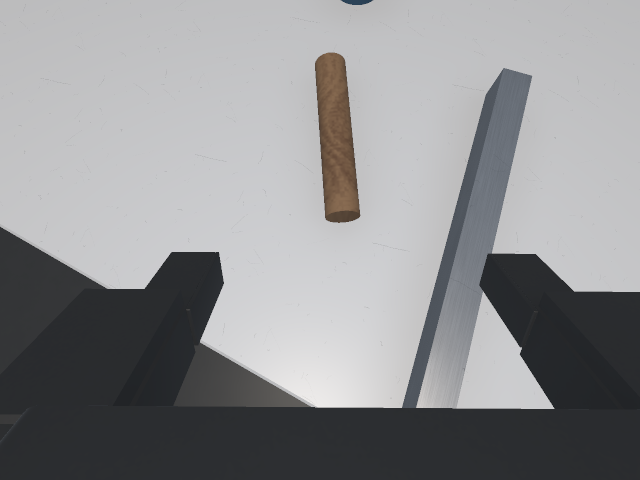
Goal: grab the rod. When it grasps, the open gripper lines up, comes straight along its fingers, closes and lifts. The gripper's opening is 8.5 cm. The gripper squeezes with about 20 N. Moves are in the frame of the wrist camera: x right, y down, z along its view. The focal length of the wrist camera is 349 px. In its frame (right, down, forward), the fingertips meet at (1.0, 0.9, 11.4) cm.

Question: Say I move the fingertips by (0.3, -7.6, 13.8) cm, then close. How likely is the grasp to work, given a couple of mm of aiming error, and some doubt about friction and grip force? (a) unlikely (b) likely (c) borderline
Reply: c

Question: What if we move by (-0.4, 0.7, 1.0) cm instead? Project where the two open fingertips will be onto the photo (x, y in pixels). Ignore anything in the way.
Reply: (217, 286) and (457, 287)

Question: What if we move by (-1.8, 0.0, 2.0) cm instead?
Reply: (190, 263) and (412, 264)

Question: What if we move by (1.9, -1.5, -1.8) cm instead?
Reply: (272, 219) and (583, 220)

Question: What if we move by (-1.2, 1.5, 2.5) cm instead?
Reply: (208, 301) and (421, 302)

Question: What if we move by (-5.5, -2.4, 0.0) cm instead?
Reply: (53, 193) and (314, 194)

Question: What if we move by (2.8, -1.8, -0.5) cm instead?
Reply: (306, 211) and (581, 213)
